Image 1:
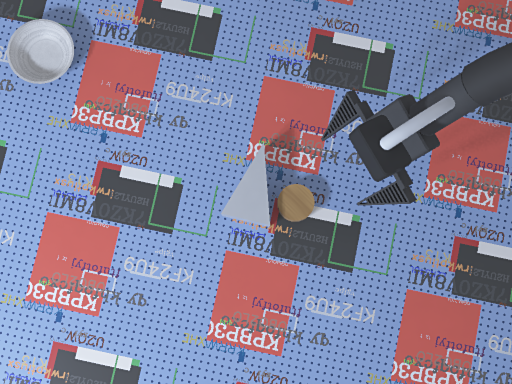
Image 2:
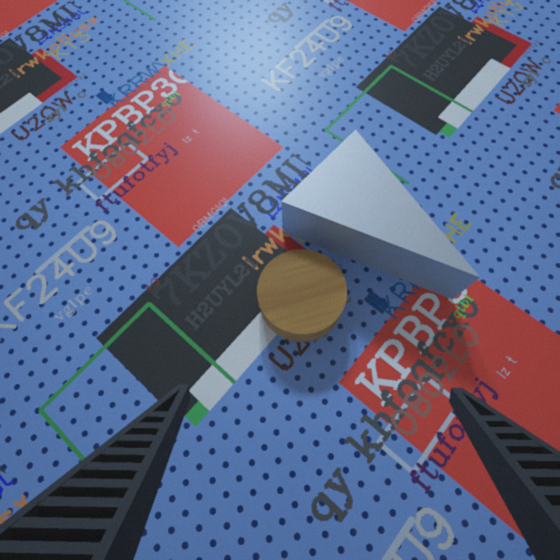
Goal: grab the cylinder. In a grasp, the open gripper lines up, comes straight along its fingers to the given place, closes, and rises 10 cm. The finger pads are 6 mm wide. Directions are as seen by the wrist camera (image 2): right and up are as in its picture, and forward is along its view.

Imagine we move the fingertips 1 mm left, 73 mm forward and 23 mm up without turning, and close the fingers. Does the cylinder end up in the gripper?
No

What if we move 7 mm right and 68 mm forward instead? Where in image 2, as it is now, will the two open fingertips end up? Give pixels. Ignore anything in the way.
[233, 354] and [406, 356]
